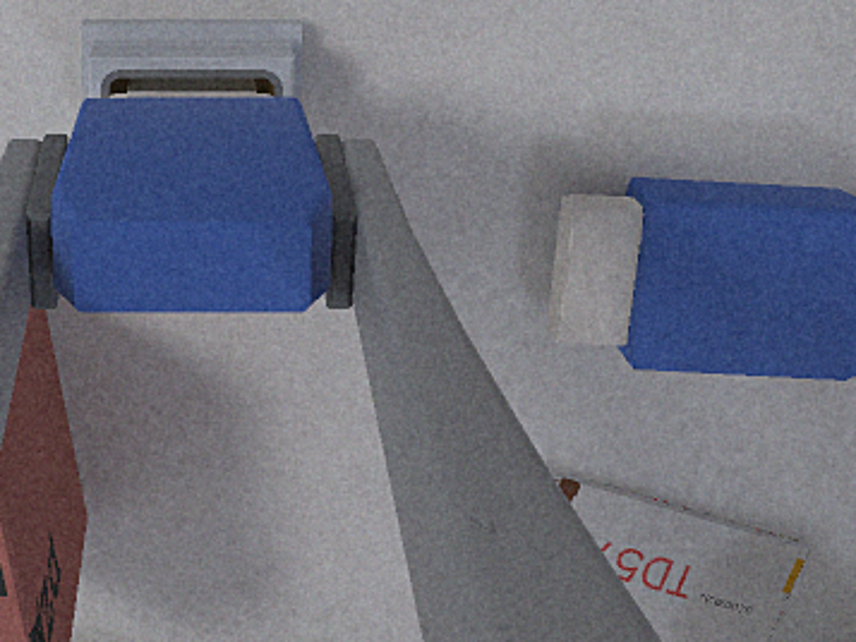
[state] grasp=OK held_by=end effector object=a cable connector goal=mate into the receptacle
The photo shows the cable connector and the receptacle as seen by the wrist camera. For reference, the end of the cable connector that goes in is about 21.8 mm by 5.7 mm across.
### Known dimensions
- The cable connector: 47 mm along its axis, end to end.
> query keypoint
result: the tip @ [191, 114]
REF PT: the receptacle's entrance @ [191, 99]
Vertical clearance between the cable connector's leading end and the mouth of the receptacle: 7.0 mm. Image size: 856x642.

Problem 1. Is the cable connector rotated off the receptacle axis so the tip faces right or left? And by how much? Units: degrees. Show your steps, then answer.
Tip at [191, 114]
30 mm back along its center line: [191, 197]
If it were straight, that would be at [191, 197]
The difference has a component of 0.5 px right
At about 9.72 px/mm, that's 0.5 / 9.72 = 0.1 mm
Its back end leans asin(0.1 / 30) = 0° that way
Final answer: 0°
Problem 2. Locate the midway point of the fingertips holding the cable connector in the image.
[191, 176]
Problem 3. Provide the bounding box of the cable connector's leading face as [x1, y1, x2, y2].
[106, 93, 276, 135]
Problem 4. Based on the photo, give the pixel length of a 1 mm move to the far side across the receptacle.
7.2
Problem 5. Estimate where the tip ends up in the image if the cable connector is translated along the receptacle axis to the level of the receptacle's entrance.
[191, 99]
